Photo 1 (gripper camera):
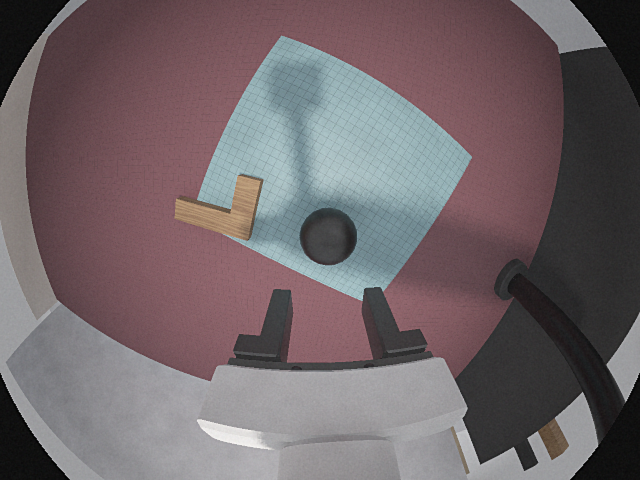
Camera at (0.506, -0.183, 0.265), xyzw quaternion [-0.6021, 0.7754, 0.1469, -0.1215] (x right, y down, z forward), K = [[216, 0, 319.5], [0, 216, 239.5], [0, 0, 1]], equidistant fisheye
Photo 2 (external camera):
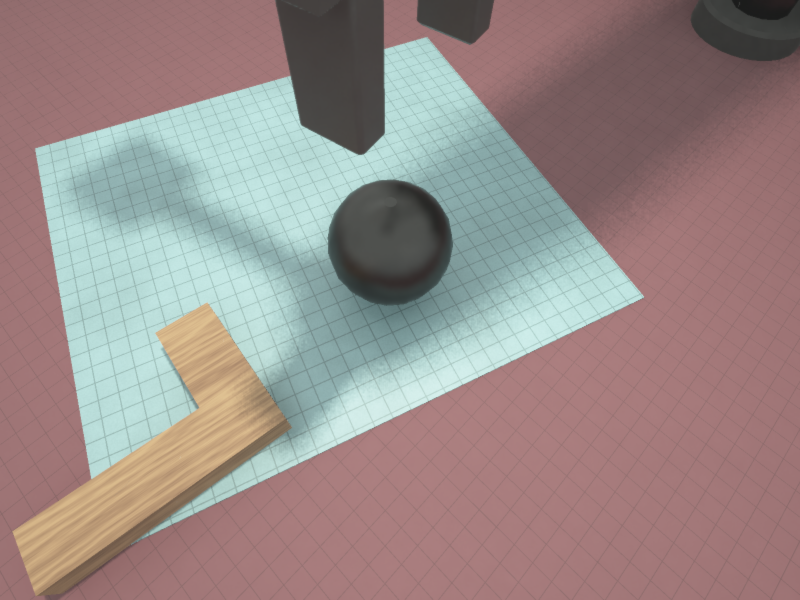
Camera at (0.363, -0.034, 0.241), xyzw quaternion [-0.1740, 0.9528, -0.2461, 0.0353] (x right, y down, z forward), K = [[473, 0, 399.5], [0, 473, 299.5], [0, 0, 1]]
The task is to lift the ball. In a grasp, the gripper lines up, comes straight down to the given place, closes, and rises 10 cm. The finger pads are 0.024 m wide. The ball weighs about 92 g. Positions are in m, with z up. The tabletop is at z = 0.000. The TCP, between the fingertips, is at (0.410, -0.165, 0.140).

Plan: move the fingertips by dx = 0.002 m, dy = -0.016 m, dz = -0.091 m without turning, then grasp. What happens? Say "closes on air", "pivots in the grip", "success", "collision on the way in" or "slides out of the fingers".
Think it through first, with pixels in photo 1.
Open fingertips: (314, 244) and (360, 243)
Their height above the table: 0.049 m
Way in: a finger hits the ball at (312, 245).
Answer: collision on the way in

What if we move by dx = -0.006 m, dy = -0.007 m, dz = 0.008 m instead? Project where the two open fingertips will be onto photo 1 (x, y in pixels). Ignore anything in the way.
(303, 311) and (374, 309)

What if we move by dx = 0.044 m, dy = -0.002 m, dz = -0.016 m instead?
(279, 238) and (351, 237)
